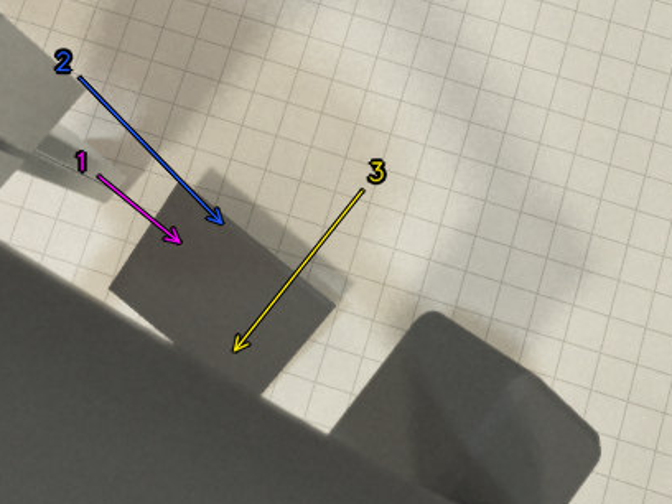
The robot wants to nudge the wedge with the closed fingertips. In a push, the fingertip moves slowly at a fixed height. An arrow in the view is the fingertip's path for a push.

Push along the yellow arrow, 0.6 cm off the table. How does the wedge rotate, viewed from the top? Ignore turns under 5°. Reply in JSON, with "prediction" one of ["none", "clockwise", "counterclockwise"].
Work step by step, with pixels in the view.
The push goes from [362, 190] to [234, 350].
In the view, it goes mostly down.
The center of mass is at [229, 282].
The push's line passes right of the center of mass.
Pushing down, right of the center of mass, turns it clockwise.
Answer: {"prediction": "clockwise"}
